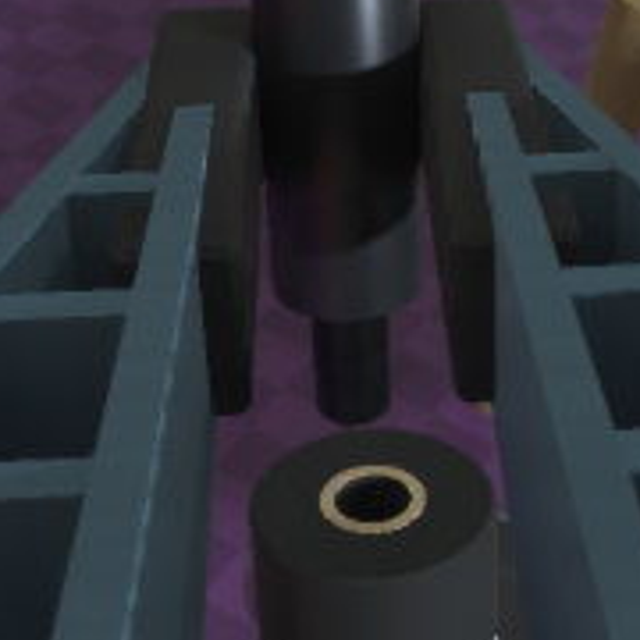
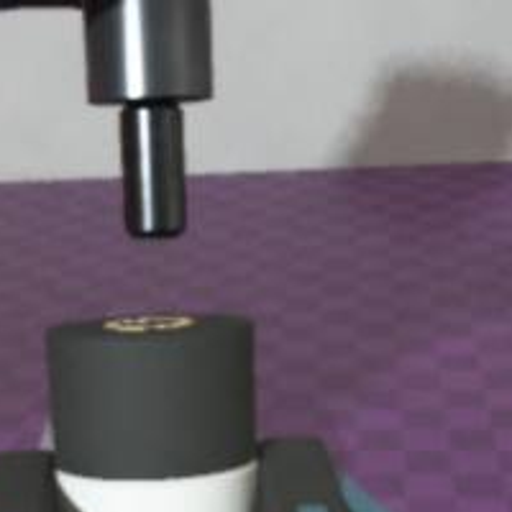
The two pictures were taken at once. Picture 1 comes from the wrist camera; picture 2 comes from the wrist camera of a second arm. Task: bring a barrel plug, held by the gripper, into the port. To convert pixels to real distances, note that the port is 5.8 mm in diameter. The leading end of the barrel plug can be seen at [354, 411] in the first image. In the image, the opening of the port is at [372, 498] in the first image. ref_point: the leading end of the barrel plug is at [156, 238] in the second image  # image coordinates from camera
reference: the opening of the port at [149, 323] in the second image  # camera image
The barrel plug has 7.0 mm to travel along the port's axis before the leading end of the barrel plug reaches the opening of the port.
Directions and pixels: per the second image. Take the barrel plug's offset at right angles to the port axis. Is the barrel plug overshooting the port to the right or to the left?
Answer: right

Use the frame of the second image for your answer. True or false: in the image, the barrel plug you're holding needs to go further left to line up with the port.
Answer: True

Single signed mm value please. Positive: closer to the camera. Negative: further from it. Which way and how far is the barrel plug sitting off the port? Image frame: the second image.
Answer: -1

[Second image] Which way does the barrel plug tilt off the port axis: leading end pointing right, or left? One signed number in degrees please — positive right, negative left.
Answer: 0
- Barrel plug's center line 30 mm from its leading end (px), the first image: [336, 25]
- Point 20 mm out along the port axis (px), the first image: [363, 265]
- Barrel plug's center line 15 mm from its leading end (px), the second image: [148, 48]
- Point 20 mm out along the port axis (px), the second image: [136, 74]
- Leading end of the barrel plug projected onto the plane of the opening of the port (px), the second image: [159, 321]
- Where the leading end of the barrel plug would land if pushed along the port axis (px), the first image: [357, 488]
